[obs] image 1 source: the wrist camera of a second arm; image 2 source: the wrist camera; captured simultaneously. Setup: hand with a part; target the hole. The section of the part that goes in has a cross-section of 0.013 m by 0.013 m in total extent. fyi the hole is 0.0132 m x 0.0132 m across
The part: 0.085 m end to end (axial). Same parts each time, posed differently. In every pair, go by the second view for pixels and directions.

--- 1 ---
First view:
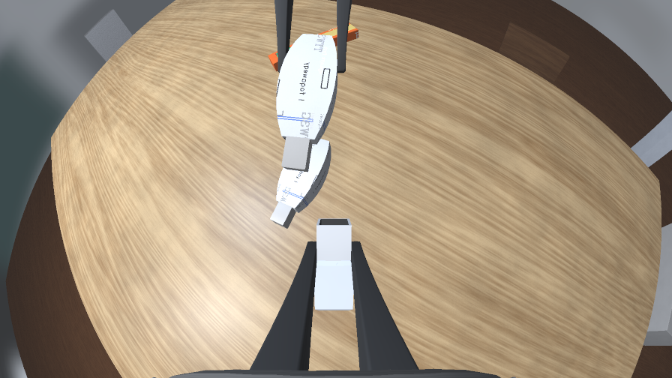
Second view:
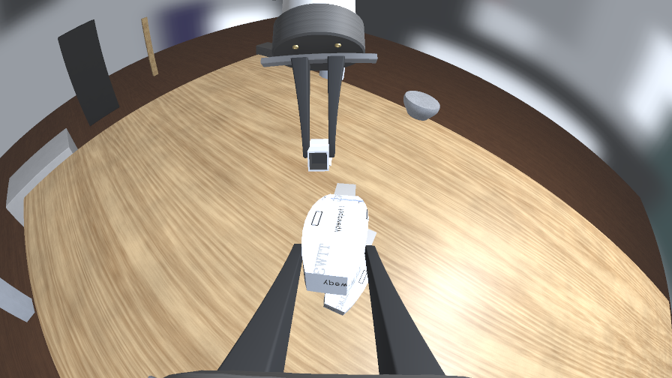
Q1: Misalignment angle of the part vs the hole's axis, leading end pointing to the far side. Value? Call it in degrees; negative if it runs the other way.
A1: -7
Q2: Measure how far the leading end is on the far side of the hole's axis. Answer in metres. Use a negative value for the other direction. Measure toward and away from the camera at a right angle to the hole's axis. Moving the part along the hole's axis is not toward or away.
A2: +0.0134
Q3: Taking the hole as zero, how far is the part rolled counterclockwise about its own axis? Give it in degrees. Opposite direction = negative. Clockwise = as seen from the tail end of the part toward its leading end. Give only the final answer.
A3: -2
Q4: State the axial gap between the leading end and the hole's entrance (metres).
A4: 0.0260

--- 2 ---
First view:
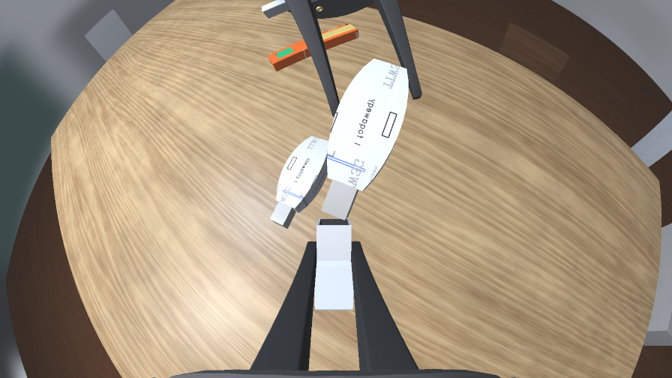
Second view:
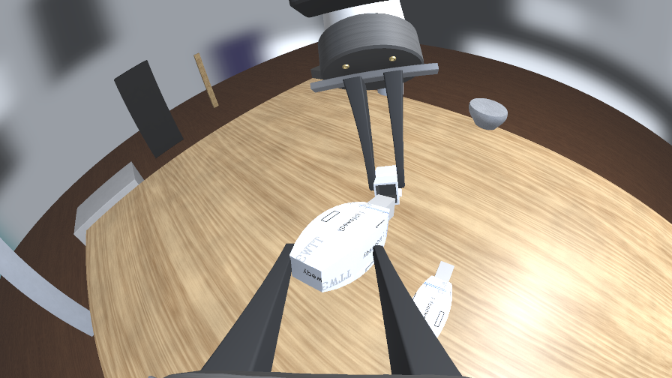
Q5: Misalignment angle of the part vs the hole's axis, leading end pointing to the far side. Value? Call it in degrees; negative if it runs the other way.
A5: -5
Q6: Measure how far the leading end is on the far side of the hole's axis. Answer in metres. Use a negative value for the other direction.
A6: +0.0065
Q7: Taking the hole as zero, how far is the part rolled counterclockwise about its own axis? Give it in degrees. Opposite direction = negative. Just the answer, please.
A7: -11
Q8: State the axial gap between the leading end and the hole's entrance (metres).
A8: 0.0027

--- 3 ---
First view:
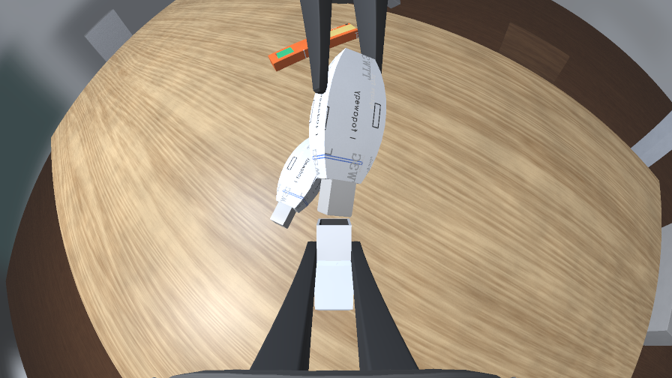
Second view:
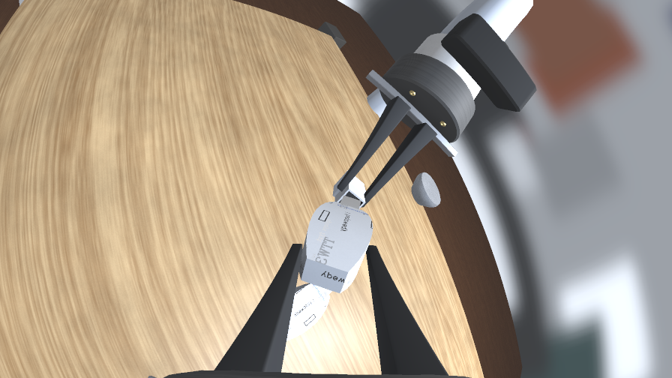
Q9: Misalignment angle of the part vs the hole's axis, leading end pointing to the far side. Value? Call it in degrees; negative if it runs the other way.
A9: +3
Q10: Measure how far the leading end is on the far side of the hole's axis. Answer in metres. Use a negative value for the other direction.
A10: +0.0001
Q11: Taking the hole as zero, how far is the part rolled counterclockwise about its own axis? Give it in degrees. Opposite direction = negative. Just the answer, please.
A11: +25
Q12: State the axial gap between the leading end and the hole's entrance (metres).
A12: 0.0038

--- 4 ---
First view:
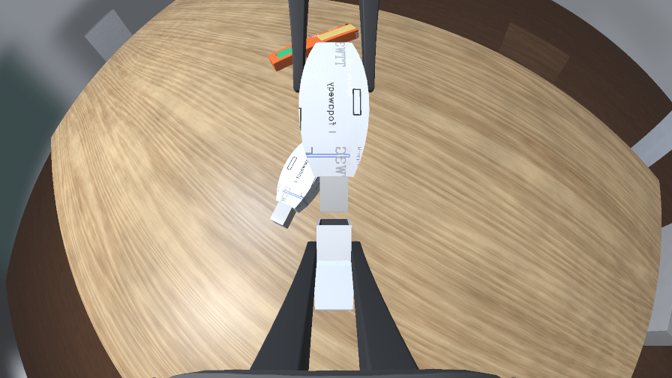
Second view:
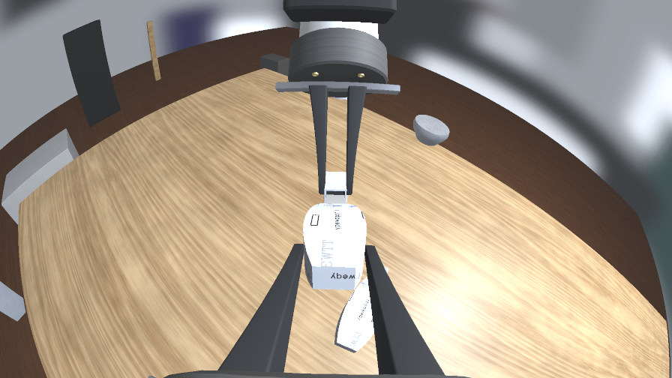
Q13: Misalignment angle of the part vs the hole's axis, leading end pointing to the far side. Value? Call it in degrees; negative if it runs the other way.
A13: 0
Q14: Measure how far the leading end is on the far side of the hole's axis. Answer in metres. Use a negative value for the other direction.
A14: 0.0000
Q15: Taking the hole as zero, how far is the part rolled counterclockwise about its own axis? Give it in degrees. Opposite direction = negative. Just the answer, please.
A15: 0
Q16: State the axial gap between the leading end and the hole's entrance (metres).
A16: 0.0059

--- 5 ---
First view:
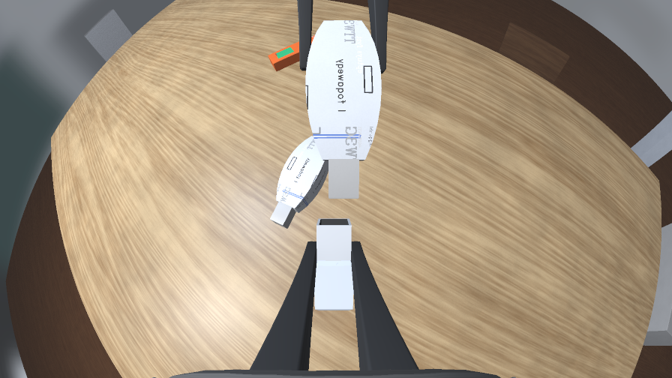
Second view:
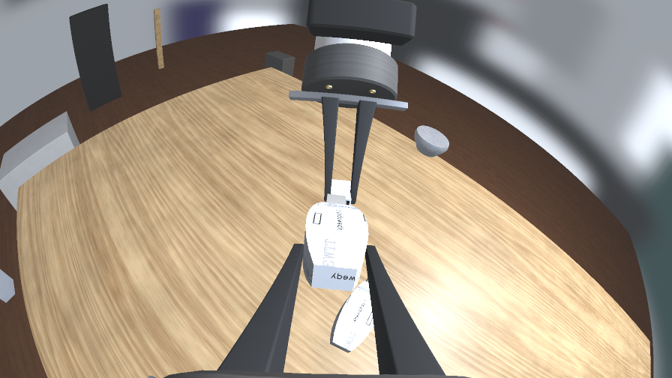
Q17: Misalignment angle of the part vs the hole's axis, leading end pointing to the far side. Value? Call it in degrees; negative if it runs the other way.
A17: 0
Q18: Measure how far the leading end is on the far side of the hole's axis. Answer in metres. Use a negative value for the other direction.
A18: -0.0102
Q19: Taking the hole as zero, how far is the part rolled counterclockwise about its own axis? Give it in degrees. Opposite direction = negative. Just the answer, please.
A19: -2
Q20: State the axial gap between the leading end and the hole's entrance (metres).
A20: 0.0134
